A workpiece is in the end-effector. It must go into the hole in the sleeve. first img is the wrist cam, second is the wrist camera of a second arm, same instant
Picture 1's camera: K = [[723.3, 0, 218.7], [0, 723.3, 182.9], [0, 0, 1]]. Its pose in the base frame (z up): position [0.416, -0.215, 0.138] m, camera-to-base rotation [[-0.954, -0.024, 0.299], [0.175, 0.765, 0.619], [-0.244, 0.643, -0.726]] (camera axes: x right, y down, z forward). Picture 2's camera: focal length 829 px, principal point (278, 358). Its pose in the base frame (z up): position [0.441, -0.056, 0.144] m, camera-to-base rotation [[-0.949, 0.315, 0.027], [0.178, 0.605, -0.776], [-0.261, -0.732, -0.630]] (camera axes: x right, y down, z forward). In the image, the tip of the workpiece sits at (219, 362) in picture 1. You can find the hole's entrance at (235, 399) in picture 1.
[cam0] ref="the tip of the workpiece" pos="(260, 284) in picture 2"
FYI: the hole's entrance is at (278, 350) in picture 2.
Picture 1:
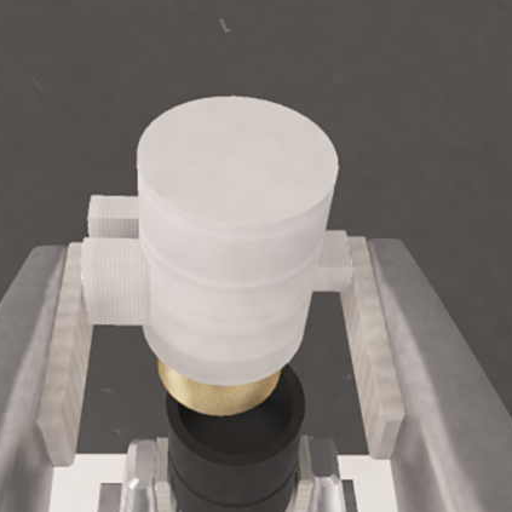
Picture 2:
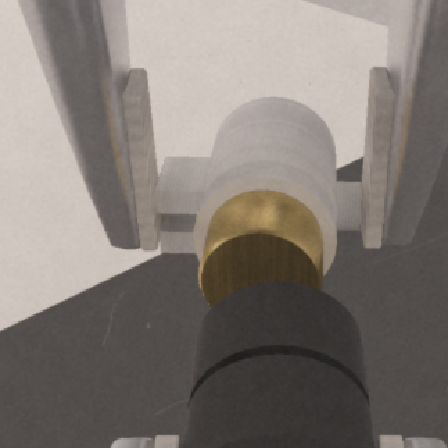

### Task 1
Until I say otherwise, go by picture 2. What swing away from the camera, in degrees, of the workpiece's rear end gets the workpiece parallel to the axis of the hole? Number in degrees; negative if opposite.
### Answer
-0.1
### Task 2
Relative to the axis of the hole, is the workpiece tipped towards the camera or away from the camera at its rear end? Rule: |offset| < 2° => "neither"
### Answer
neither
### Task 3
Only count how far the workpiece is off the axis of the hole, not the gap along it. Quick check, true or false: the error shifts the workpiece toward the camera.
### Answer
True
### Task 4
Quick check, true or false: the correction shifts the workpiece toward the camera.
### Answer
False
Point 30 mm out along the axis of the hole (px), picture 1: (240, 249)
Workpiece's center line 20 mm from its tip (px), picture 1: (228, 254)
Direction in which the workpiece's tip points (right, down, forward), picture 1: [-0.05, 0.75, 0.66]
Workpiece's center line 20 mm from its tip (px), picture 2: (269, 202)
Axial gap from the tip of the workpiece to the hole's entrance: 10.8 mm
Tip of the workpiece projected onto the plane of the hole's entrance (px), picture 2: (258, 340)
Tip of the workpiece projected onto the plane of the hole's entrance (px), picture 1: (218, 409)
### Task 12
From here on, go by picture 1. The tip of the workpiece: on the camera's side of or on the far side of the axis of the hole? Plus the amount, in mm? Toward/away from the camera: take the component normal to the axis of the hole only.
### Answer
1.6 mm to the camera's side
